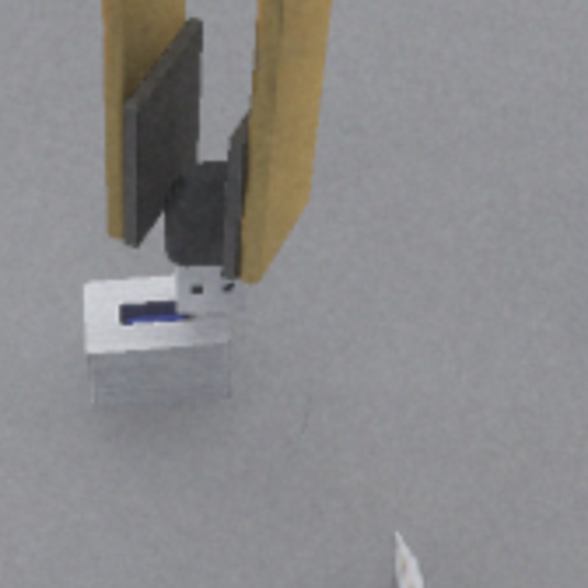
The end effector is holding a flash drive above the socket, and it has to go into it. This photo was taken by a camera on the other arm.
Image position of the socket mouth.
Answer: (155, 312)
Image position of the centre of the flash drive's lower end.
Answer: (210, 303)
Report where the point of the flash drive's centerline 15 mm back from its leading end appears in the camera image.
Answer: (211, 238)
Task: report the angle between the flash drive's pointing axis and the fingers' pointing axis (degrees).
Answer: 2 degrees
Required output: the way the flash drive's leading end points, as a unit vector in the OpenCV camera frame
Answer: [0.02, 0.64, 0.77]
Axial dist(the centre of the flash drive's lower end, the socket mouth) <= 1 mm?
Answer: Yes
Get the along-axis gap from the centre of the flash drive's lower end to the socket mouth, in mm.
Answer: 1 mm
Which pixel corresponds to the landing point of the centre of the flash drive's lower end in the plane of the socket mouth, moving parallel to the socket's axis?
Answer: (211, 307)
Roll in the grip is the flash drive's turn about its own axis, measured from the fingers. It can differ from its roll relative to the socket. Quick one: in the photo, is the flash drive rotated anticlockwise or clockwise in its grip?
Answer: It's rotated anticlockwise in its grip.
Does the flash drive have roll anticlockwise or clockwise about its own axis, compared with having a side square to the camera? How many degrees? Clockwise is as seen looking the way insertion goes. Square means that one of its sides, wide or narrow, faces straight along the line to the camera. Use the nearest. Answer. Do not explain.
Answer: Anticlockwise, 5 degrees
